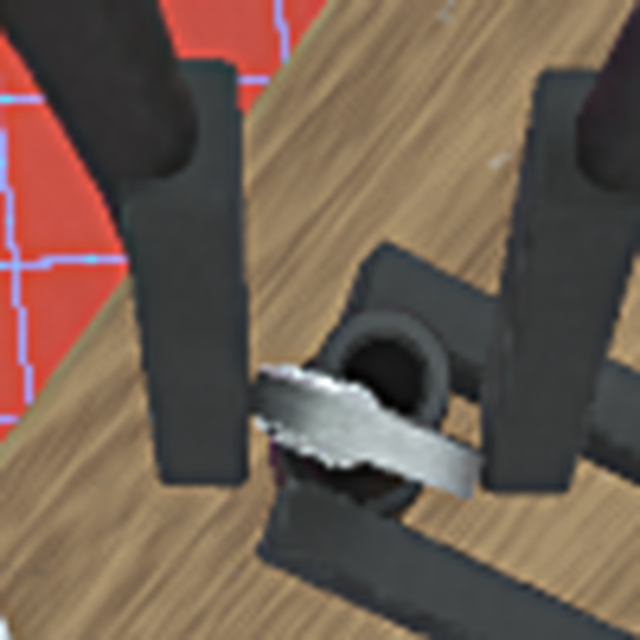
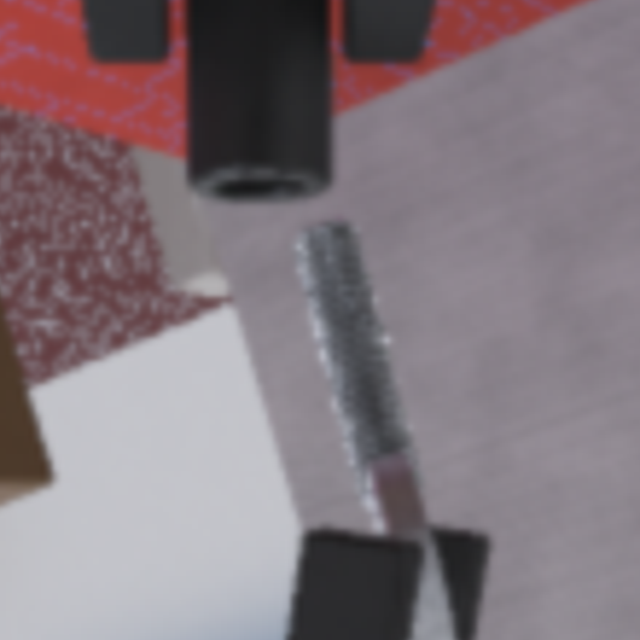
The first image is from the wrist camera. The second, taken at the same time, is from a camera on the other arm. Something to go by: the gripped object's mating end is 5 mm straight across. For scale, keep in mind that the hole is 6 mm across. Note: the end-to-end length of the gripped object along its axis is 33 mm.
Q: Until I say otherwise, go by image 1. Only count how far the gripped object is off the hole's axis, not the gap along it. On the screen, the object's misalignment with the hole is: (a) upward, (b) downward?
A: (b) downward
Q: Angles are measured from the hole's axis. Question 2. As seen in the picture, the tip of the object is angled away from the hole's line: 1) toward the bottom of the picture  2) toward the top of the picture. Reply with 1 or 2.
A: 2
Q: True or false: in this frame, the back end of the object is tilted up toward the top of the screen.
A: False
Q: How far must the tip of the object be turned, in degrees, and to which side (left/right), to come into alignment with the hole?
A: 7 degrees, right
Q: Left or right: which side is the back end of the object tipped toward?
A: Right
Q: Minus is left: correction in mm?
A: 7.8 mm
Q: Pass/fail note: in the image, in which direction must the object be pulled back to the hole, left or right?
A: Right
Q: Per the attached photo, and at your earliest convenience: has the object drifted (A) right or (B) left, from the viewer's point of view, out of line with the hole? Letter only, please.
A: B
